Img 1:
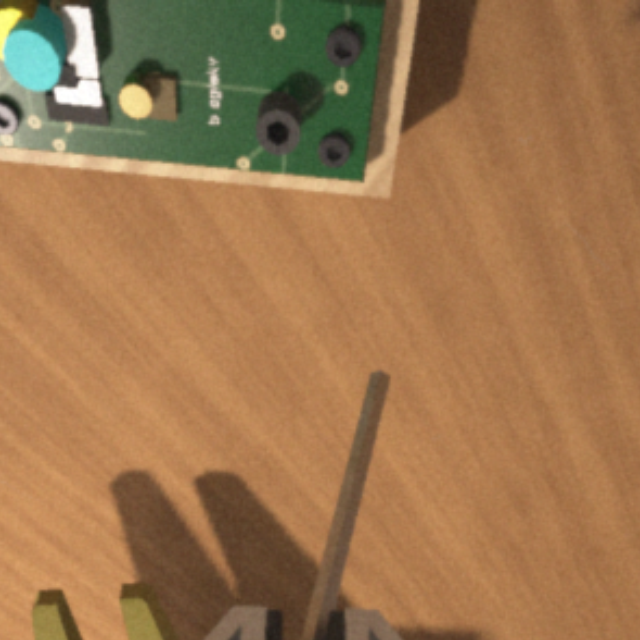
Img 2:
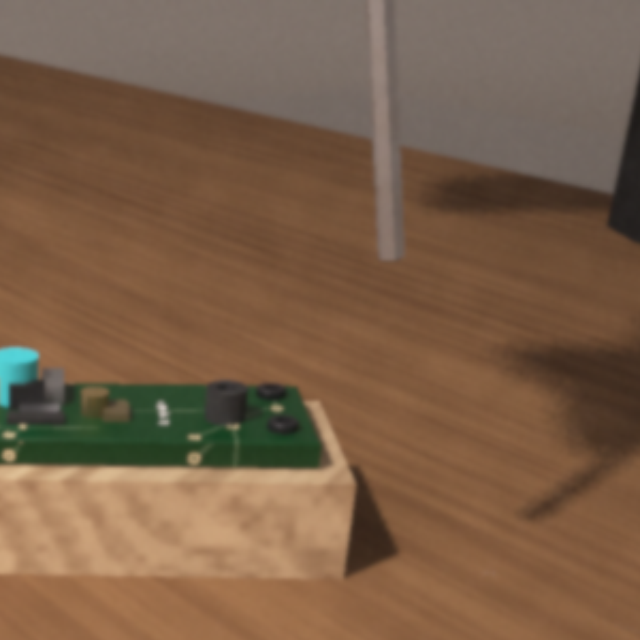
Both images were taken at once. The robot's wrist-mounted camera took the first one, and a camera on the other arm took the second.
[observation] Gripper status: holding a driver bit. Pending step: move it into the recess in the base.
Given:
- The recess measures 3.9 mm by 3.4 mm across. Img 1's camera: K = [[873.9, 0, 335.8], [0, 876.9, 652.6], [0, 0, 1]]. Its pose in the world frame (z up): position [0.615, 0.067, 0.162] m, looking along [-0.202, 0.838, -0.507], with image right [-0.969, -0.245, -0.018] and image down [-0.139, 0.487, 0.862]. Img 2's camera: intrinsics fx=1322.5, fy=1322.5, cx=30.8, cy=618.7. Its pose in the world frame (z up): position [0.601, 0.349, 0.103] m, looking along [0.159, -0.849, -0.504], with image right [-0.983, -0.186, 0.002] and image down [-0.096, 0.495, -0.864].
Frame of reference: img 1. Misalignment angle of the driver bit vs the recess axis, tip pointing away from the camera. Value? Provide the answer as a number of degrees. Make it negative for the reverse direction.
2
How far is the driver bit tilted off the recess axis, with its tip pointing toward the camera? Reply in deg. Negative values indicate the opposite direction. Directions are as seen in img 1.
-2
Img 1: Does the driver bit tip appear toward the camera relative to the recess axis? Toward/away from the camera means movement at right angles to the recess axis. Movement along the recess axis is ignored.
no
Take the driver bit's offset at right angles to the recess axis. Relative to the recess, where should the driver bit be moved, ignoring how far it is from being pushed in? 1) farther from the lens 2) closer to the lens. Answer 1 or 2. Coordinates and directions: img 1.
2
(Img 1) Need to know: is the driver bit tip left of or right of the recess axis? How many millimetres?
right, 17.2 mm
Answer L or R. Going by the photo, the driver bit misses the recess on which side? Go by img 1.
R
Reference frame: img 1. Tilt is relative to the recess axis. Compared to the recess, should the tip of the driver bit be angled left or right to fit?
Left.
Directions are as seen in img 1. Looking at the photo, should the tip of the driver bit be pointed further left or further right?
It should be pointed further left.
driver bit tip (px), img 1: (380, 378)
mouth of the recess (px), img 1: (277, 133)
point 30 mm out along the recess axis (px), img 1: (266, 258)
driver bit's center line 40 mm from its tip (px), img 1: (330, 575)
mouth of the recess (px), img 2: (227, 387)
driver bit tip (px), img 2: (391, 258)
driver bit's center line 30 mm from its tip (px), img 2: (380, 24)
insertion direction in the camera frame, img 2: [0.00, 0.86, 0.50]
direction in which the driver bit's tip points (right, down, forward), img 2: [0.18, 0.86, 0.48]
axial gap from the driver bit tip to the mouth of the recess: 26.9 mm
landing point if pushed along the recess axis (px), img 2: (366, 440)
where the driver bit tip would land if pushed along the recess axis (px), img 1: (379, 269)
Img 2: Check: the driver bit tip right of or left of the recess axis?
right
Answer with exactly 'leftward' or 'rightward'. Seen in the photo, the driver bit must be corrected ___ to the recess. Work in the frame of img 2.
leftward
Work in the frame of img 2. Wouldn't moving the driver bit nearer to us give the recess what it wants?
No
